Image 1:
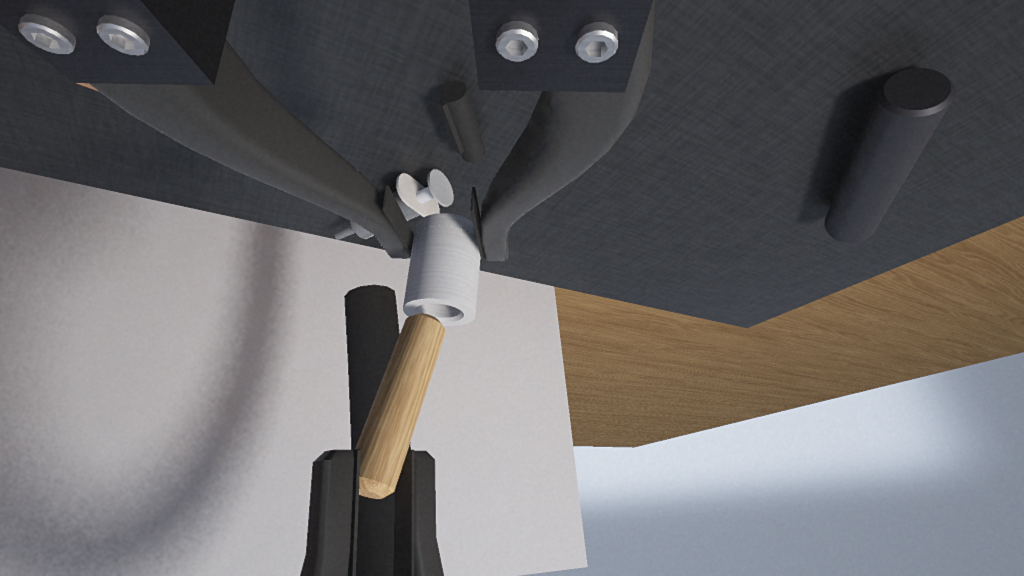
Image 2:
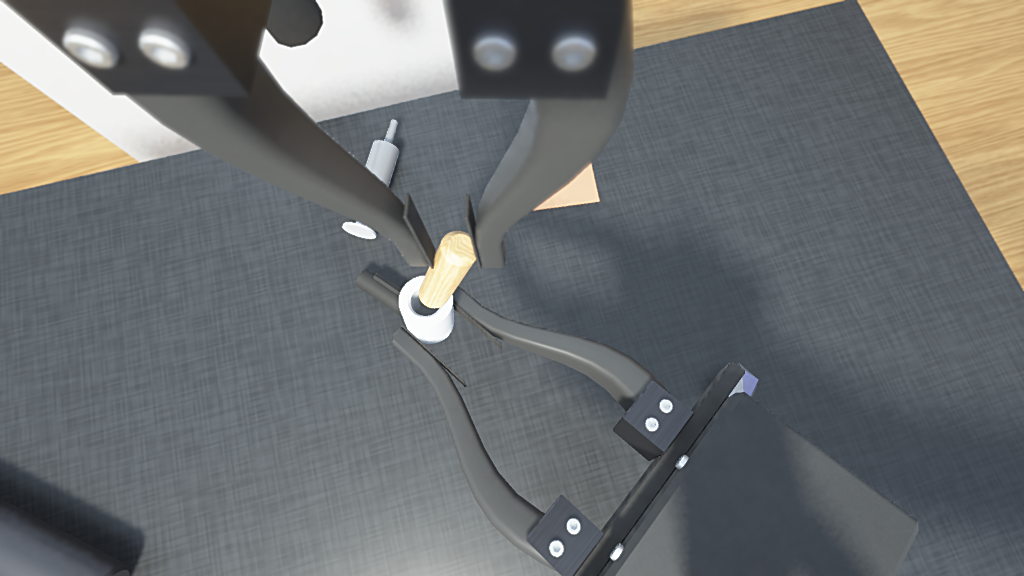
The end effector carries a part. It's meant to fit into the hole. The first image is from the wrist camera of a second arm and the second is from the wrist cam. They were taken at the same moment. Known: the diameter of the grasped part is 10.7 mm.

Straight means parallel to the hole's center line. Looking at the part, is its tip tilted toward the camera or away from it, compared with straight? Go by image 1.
away
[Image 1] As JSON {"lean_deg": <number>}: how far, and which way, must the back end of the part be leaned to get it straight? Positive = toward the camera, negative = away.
{"lean_deg": -9}
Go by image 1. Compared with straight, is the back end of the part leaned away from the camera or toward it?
Toward the camera
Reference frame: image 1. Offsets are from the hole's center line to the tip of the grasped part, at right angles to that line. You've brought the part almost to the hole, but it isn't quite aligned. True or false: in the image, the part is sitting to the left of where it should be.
True
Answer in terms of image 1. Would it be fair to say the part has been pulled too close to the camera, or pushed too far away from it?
pulled
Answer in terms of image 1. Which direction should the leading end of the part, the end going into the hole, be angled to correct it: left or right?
left
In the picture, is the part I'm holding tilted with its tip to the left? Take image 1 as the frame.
No
